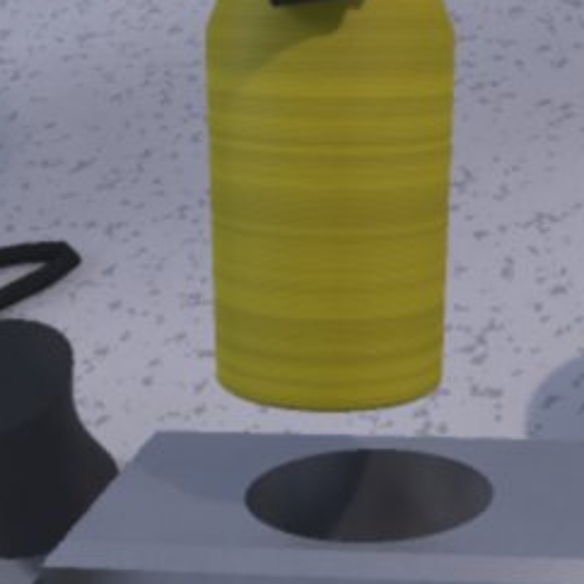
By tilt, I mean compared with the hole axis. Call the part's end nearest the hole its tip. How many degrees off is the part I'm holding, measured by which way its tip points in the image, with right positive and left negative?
-2.3°
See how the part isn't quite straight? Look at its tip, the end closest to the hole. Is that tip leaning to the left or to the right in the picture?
Left
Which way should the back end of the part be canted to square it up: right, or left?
It should be canted left.
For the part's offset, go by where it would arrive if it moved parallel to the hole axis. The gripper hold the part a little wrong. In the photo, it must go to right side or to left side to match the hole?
Right side
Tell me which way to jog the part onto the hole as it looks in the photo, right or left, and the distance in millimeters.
Right, 3.6 millimeters
